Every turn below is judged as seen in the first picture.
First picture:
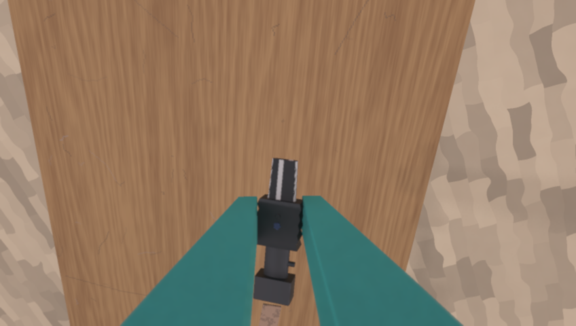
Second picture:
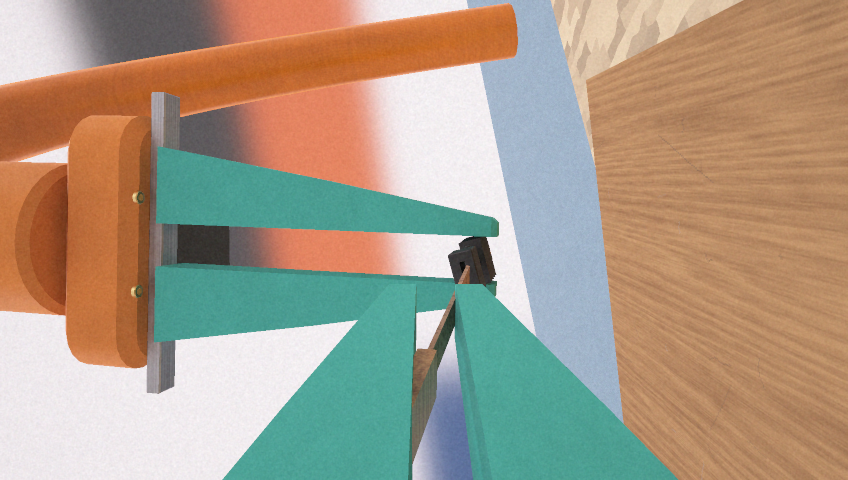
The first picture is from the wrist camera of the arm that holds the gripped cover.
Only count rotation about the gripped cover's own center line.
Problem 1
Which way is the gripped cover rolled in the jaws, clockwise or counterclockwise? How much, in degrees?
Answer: Clockwise, 16°
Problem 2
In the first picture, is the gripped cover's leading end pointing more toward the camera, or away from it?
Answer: Away
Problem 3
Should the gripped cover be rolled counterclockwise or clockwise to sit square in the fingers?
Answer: Counterclockwise
